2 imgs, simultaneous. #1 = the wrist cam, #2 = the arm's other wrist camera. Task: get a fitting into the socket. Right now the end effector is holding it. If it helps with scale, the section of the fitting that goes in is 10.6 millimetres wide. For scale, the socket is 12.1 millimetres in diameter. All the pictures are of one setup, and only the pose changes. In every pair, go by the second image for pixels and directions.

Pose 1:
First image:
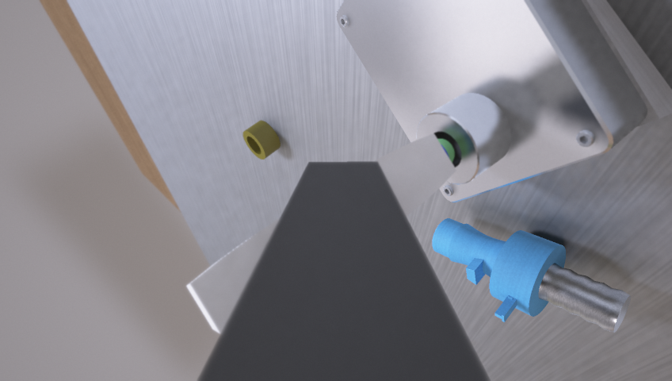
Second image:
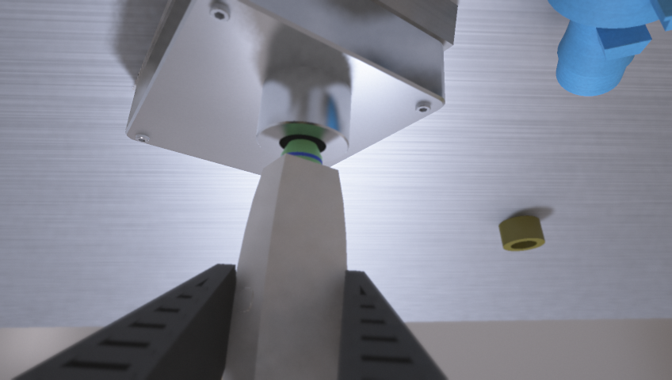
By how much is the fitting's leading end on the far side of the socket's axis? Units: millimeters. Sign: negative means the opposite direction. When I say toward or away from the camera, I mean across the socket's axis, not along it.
0.0

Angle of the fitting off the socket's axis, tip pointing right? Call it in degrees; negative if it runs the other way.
0.0
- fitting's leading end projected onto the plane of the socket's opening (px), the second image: [302, 145]
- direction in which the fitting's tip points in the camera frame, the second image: [0.05, -0.94, 0.34]

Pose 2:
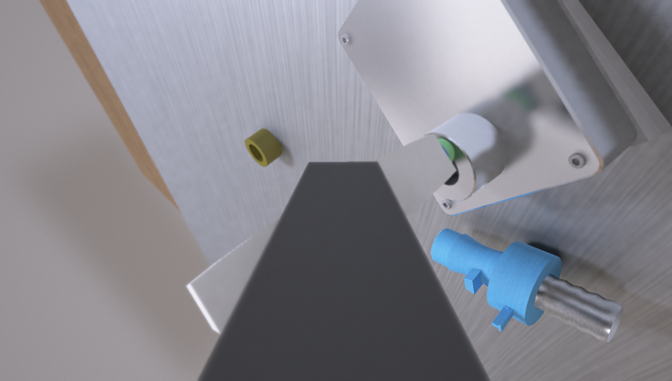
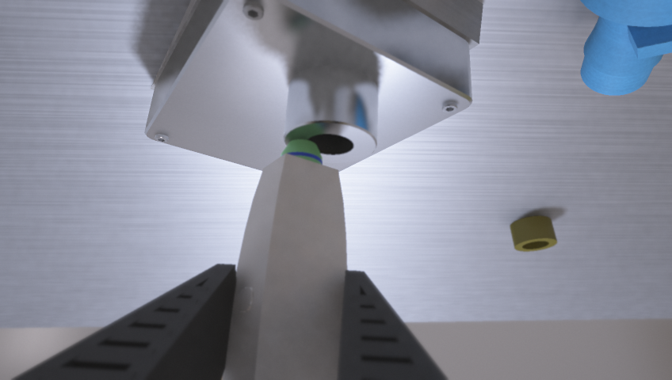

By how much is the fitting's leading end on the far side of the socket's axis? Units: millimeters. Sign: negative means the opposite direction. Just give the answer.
1.5

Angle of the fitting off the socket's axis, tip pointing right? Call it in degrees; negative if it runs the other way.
0.0
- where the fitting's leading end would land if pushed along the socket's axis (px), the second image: [302, 145]
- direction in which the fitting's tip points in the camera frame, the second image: [0.05, -0.94, 0.34]

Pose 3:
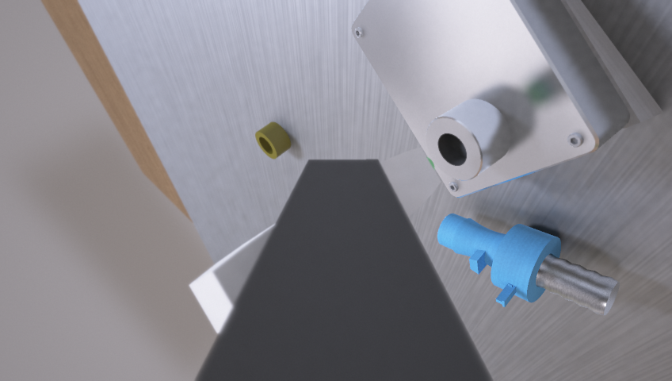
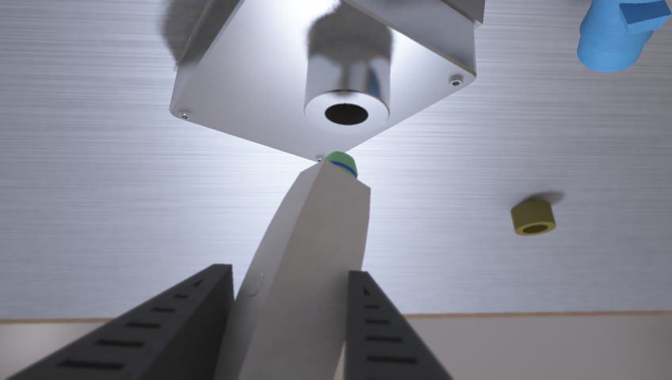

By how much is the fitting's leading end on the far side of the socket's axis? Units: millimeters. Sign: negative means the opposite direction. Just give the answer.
0.0

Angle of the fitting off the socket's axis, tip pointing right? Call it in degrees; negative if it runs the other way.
13.2
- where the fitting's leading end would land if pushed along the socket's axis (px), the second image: [344, 114]
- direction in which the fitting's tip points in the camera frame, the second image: [0.28, -0.85, 0.45]
